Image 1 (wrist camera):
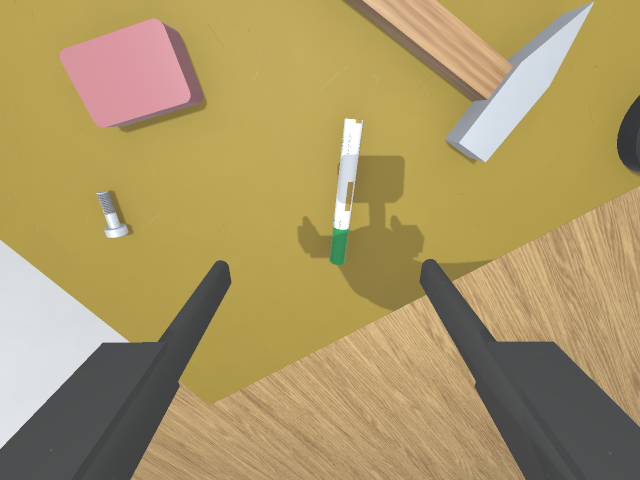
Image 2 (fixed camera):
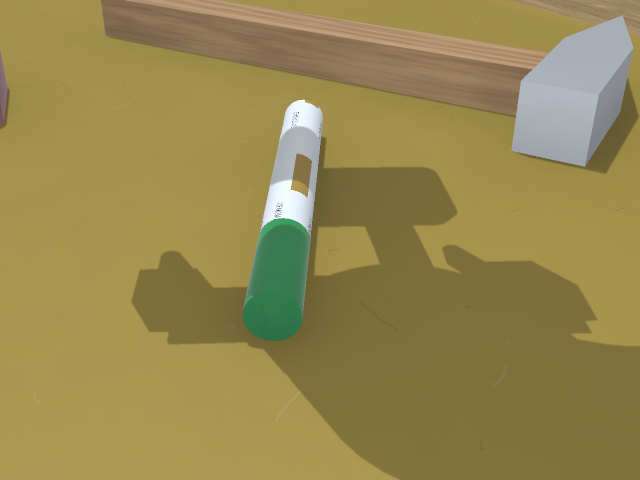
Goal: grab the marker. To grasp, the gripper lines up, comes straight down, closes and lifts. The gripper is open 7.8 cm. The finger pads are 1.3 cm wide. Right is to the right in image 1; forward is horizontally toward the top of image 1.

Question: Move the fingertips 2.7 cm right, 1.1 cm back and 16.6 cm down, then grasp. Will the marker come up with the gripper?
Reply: Yes

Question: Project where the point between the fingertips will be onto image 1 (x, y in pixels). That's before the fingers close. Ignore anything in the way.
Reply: [351, 193]
